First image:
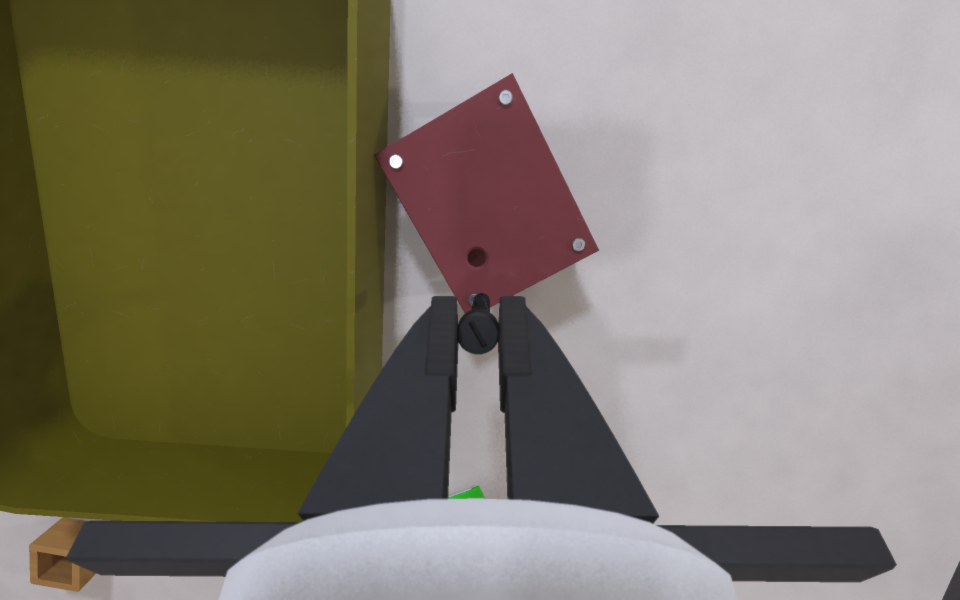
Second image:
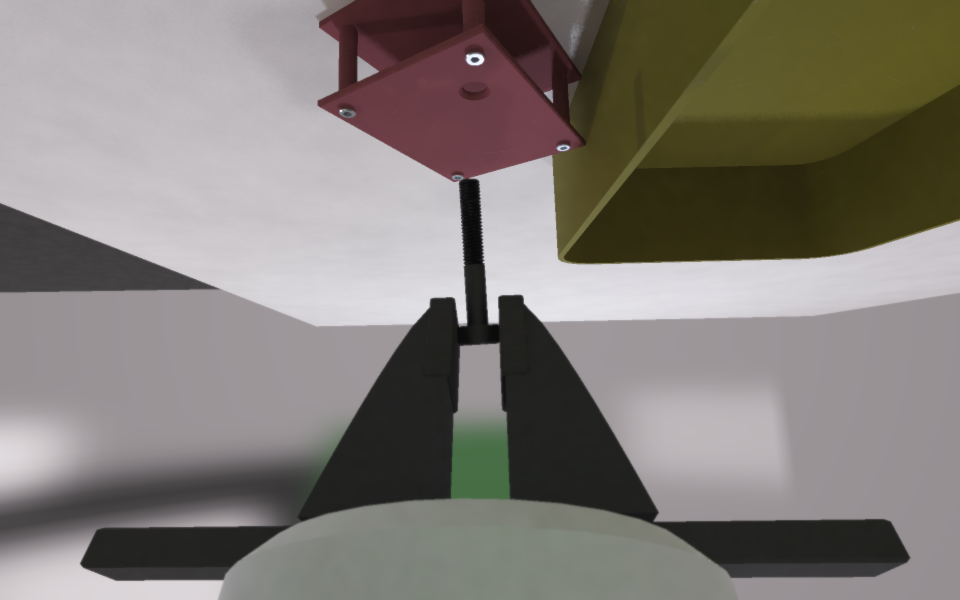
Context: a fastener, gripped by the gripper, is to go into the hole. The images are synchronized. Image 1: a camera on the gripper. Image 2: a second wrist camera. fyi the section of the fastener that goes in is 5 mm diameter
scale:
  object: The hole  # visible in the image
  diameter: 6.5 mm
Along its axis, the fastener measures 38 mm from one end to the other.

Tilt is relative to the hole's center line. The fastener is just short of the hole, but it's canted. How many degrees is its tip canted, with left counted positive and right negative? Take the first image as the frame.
-2°
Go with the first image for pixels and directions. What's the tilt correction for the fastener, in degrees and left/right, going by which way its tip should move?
2° left
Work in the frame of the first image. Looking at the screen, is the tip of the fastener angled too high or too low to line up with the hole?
Too low
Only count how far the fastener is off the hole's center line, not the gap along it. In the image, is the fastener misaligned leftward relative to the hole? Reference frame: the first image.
No
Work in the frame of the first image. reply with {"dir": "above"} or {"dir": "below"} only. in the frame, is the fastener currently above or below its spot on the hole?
{"dir": "below"}
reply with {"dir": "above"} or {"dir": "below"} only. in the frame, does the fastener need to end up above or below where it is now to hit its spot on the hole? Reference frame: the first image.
{"dir": "above"}
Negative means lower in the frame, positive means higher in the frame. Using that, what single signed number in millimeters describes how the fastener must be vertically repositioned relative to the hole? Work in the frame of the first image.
+7.8 mm
